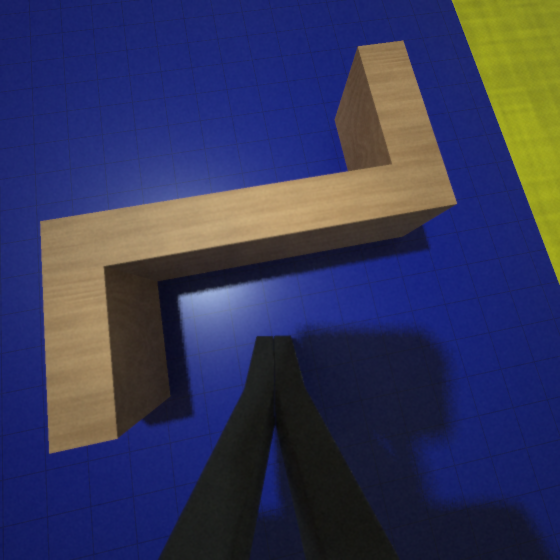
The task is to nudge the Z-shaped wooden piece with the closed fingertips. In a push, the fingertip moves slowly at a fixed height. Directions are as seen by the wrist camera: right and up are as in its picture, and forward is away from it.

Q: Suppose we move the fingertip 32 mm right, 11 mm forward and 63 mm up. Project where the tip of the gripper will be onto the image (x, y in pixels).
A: [339, 219]

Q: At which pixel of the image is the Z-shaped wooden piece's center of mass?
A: [259, 230]

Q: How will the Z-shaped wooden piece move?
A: It slides, and turns counterclockwise by about 10° (seen from above).

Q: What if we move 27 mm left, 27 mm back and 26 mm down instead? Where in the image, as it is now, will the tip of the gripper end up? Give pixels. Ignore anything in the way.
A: [190, 458]

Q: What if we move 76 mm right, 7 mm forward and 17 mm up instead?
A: [432, 311]

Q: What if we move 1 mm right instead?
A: [275, 352]
